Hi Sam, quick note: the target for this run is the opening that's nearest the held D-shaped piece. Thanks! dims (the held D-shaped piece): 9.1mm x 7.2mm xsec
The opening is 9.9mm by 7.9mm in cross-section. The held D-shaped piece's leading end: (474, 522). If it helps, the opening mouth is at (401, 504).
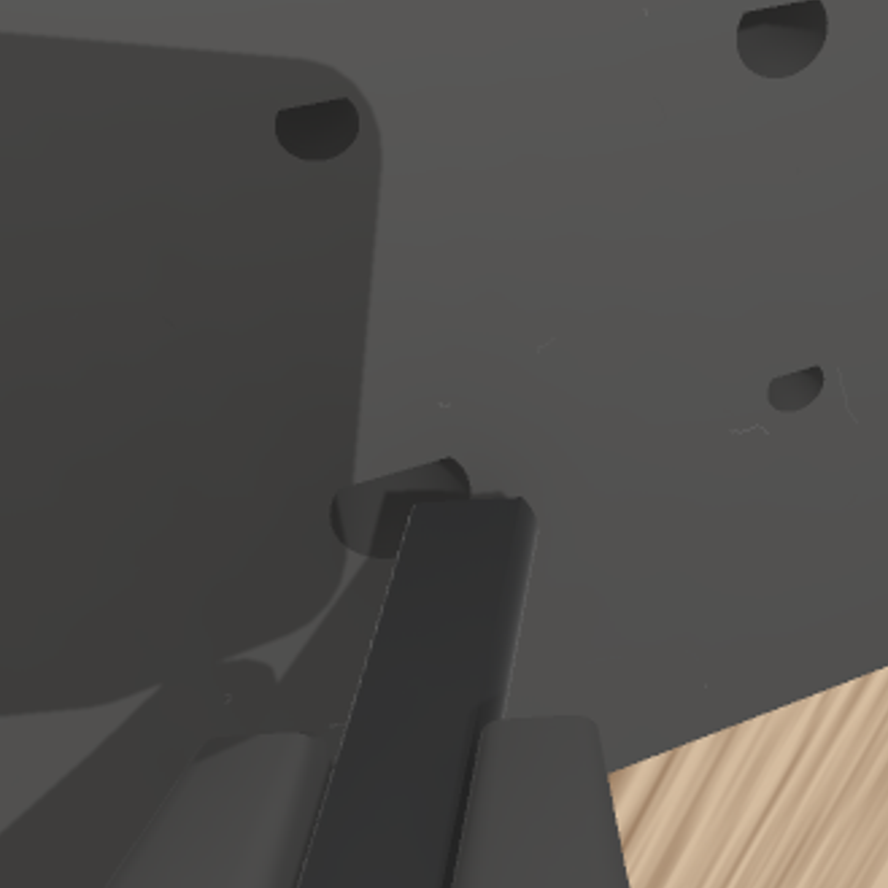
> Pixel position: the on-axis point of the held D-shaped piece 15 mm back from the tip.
(434, 690)

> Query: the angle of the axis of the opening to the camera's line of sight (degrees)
41

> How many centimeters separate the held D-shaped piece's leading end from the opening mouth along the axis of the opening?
0.30 cm

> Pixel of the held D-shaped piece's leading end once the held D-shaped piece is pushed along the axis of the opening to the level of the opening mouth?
(466, 496)

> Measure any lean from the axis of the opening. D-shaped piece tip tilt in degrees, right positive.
21

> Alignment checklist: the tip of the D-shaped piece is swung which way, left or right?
right

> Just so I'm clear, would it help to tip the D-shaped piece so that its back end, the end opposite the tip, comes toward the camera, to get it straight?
No

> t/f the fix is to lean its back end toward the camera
false

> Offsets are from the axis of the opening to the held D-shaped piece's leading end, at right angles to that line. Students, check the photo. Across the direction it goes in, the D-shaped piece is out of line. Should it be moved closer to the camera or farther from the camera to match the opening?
Closer

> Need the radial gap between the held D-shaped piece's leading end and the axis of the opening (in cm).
0.46
